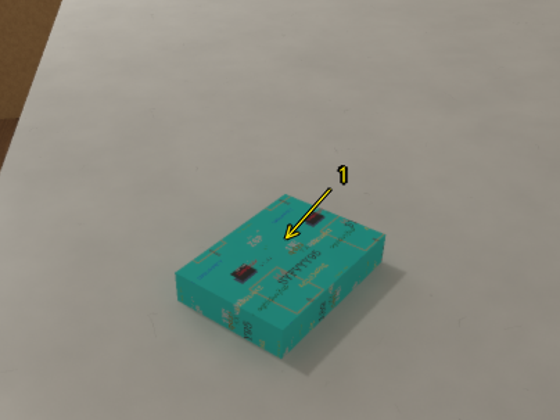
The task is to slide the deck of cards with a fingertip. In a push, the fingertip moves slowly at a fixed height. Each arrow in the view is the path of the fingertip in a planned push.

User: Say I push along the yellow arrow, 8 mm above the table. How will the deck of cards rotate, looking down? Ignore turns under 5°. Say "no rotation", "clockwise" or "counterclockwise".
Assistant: counterclockwise
